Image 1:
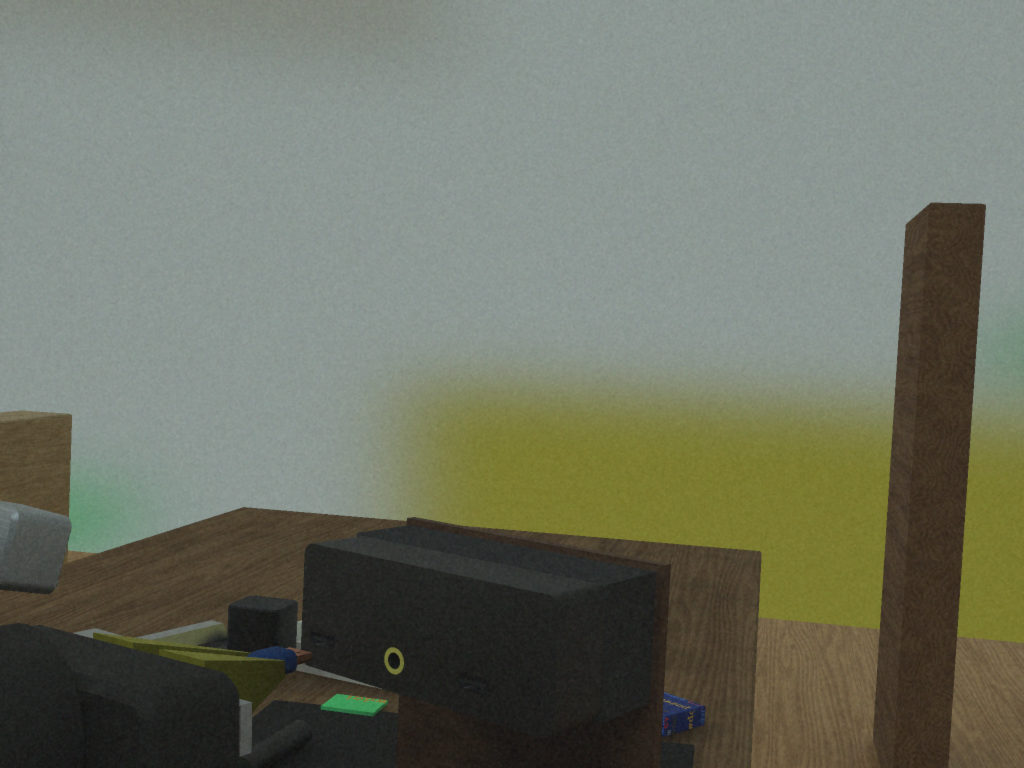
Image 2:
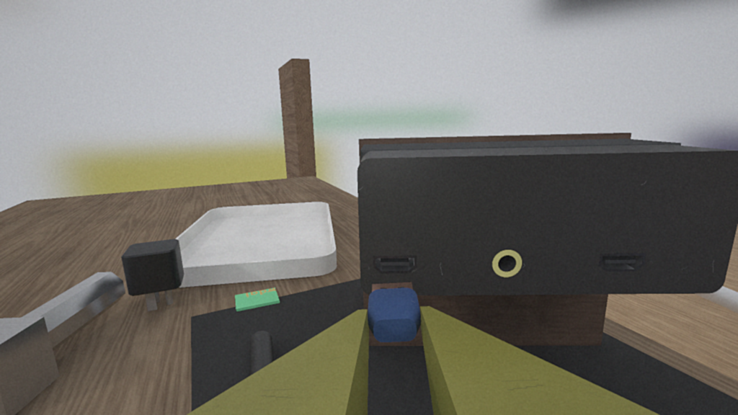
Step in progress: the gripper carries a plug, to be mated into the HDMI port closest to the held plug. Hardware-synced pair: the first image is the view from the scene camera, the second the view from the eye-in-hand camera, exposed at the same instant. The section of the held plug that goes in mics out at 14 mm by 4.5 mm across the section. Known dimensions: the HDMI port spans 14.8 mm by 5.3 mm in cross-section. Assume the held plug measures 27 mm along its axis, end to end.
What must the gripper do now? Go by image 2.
Roll the plug 3 degrees clockwise, as seen from its tail end. Move the plug 1.7 mm right and 4.6 mm towards the camera. Then guide it straight in.
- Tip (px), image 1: [301, 654]
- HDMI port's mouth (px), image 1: [322, 640]
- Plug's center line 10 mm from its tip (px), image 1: [283, 659]
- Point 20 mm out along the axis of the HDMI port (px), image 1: [287, 648]
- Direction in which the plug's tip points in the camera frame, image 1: [0.61, -0.01, 0.79]
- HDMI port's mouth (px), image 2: [395, 264]
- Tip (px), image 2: [392, 288]
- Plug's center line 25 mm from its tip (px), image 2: [394, 327]
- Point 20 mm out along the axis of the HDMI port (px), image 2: [397, 288]
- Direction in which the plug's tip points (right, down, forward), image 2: [0.03, -0.24, 0.97]
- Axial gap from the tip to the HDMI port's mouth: 10.9 mm
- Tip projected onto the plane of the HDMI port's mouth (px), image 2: [391, 275]
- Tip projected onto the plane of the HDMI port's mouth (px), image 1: [319, 650]
